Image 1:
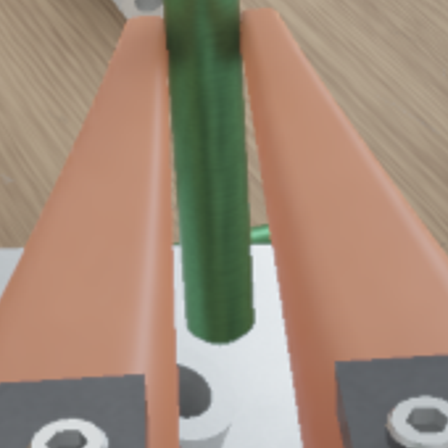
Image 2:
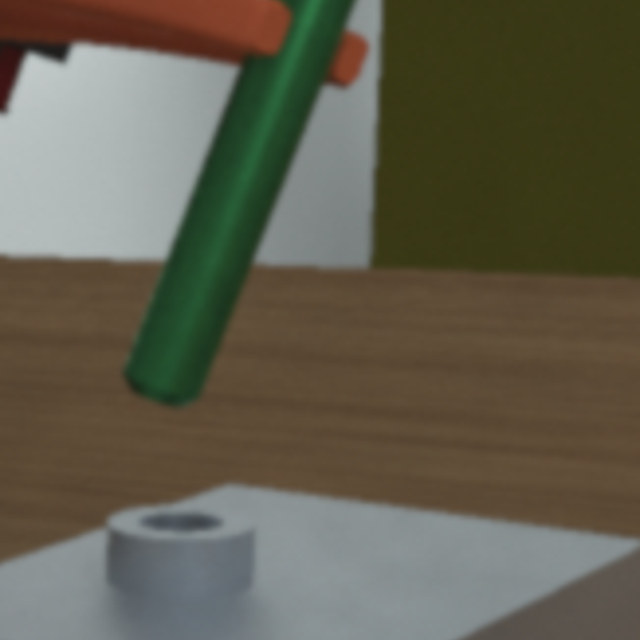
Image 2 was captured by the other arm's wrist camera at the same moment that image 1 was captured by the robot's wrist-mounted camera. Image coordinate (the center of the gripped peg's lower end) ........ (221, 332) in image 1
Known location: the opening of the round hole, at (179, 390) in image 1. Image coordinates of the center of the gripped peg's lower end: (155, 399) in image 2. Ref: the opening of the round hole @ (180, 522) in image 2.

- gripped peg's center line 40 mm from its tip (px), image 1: (204, 57)
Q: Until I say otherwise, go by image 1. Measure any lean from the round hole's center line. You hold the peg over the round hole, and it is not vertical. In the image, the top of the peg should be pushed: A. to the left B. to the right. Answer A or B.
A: B
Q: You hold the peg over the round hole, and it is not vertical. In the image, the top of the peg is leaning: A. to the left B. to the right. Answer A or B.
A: A
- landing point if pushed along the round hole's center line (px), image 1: (193, 406)
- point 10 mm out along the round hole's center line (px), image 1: (197, 339)
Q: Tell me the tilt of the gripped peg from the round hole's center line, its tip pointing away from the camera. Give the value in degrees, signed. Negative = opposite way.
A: -5
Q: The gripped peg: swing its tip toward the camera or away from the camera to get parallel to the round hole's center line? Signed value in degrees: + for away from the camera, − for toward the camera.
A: +5
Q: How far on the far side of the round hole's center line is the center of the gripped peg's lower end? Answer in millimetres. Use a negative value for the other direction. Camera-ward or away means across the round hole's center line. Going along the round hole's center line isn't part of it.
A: -2
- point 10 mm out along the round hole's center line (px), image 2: (182, 438)
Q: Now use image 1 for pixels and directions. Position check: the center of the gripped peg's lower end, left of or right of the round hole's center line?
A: right
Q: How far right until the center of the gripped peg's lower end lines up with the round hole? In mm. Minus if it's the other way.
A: -3
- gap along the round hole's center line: 14 mm
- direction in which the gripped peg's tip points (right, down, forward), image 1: [0.06, 0.94, 0.34]
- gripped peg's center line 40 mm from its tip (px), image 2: (286, 62)
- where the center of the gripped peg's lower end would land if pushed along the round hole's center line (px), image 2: (153, 520)
